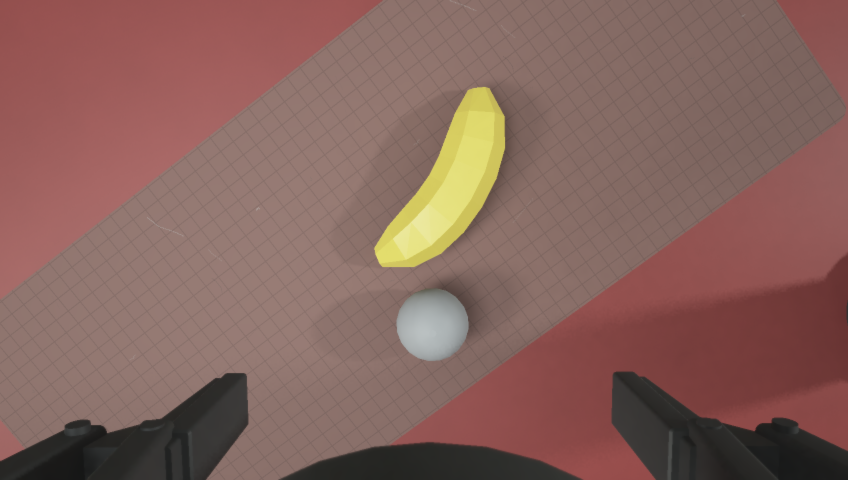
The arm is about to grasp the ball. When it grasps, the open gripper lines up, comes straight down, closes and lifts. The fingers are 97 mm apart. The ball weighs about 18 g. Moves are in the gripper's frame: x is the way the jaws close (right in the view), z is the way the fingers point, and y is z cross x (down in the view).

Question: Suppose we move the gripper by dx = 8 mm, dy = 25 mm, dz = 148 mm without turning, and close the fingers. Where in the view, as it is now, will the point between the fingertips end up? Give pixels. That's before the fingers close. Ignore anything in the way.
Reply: [443, 339]

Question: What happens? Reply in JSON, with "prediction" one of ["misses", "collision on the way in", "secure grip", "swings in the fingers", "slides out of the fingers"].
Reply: {"prediction": "secure grip"}

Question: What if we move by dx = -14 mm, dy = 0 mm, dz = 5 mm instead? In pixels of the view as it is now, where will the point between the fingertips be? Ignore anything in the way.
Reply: [378, 391]
